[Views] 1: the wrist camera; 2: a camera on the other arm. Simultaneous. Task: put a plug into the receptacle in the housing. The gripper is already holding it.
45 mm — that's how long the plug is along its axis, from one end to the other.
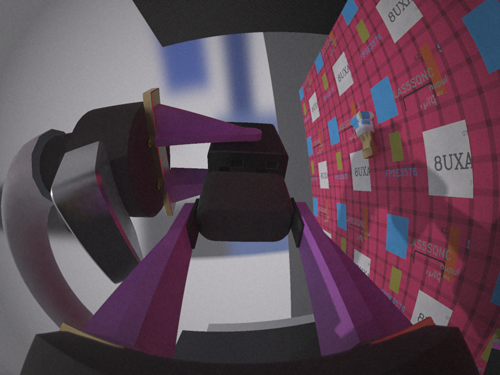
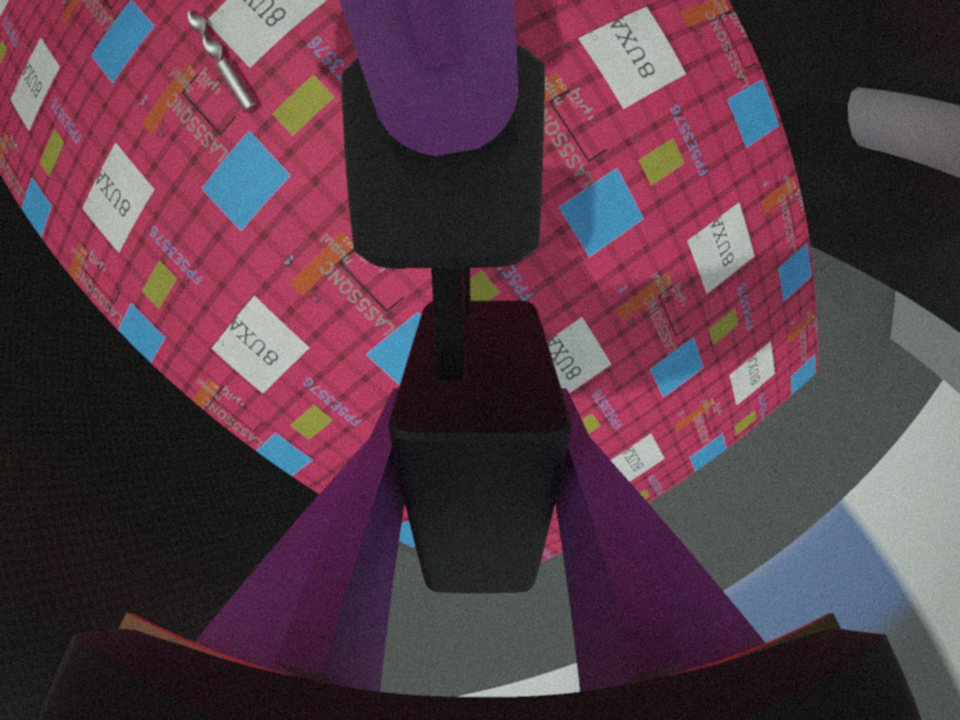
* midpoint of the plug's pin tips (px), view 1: [243, 170]
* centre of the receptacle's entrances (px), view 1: [254, 164]
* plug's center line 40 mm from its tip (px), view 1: [245, 218]
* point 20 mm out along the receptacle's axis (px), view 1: [257, 183]
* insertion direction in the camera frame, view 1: [-0.05, -0.61, 0.79]
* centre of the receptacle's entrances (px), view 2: [453, 338]
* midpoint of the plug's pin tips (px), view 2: [457, 334]
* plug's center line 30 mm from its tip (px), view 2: [452, 165]
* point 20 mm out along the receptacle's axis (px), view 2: [450, 243]
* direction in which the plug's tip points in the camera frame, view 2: [0.00, 0.85, 0.53]
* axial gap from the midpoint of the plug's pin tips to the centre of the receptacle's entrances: 5 mm
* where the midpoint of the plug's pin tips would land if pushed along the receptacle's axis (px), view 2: [457, 356]
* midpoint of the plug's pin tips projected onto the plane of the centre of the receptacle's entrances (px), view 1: [242, 166]
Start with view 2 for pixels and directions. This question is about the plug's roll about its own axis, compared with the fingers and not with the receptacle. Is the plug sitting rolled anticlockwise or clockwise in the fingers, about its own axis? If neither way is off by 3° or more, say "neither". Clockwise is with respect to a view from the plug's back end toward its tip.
clockwise
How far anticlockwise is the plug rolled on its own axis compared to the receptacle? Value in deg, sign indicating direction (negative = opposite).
-1
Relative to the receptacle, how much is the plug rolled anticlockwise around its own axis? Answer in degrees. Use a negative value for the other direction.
-1
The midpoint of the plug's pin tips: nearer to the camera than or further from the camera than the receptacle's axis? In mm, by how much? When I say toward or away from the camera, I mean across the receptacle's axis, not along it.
nearer, 7 mm
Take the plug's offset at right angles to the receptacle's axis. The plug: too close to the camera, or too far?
Too close
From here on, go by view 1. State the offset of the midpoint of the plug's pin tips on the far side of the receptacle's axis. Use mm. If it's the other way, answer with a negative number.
0
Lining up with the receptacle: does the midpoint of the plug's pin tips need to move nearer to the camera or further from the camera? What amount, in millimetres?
0 mm
